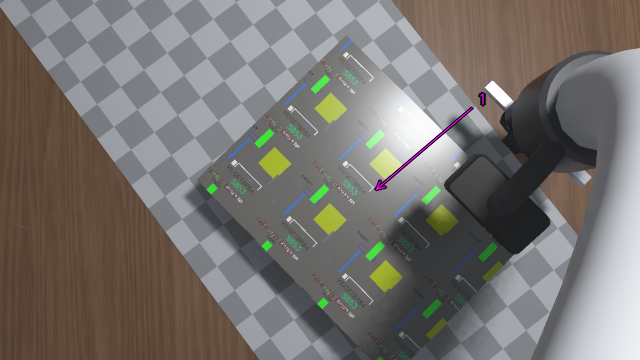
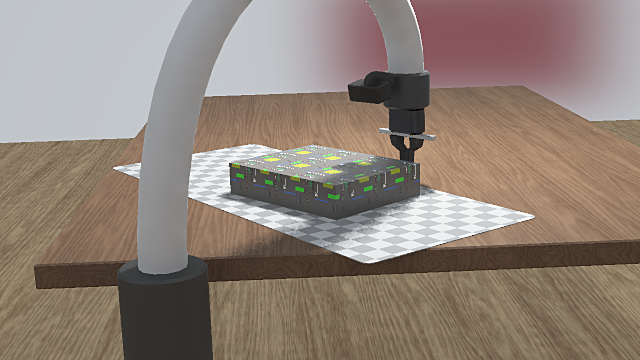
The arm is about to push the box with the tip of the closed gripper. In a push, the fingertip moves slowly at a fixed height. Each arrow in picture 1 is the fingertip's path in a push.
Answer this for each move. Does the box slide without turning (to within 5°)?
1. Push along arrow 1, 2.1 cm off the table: Yes
